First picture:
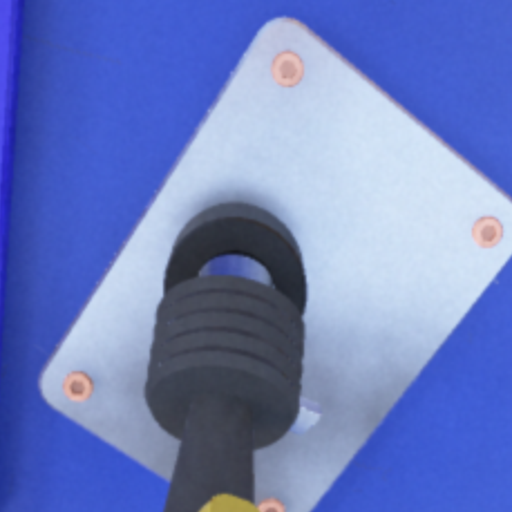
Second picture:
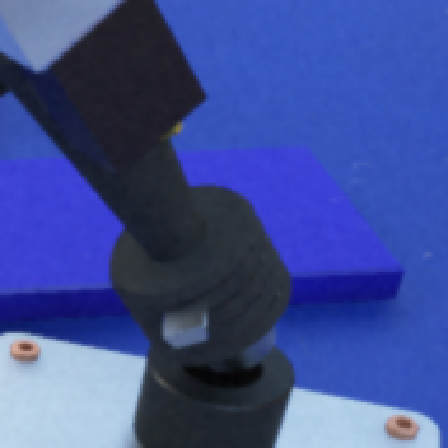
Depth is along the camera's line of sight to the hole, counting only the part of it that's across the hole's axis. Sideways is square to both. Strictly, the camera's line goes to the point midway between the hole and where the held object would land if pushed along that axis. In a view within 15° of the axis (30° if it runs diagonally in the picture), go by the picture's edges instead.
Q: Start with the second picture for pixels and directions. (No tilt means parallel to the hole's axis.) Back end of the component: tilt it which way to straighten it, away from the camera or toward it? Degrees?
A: Away from the camera, 19°
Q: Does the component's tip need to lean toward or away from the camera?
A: It needs to lean toward the camera.
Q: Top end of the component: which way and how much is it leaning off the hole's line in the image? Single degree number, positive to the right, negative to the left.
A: -30°
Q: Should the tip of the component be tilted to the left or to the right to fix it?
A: The tip should be tilted to the left.
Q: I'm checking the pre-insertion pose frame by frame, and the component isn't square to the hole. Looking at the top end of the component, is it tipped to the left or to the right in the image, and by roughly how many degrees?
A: To the left, about 30°
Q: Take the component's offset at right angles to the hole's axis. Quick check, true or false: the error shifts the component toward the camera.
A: False
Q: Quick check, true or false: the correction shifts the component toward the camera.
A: True
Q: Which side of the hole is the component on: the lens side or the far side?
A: the far side
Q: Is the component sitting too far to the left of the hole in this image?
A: No
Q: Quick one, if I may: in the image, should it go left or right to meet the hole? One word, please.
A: left
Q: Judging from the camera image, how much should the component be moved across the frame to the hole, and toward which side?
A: 2 mm toward the left
